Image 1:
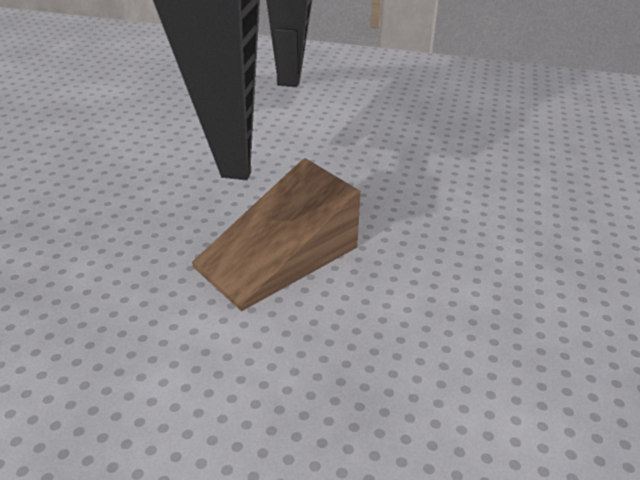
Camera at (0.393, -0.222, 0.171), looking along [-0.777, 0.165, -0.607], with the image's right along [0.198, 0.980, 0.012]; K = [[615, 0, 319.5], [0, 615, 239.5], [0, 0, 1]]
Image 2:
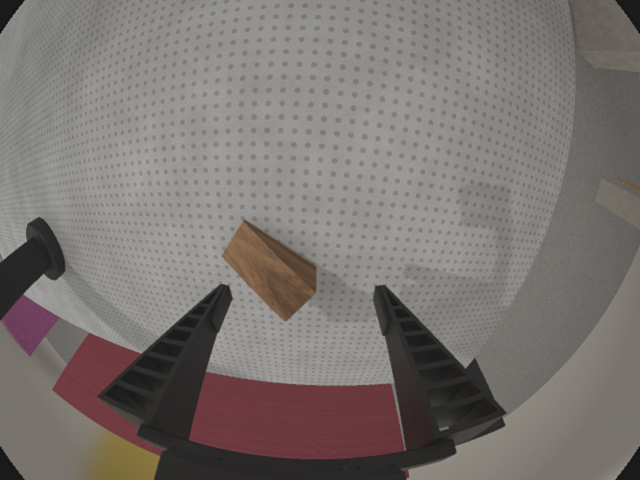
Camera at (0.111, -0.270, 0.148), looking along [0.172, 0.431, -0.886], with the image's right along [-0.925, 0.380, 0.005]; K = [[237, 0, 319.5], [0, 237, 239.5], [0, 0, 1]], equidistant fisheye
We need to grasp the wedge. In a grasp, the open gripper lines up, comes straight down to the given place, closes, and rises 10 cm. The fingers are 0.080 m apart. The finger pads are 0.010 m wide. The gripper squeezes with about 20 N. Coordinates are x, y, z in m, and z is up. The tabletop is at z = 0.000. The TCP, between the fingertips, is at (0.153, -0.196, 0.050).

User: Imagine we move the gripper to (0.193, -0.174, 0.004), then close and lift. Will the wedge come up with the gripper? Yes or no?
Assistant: No
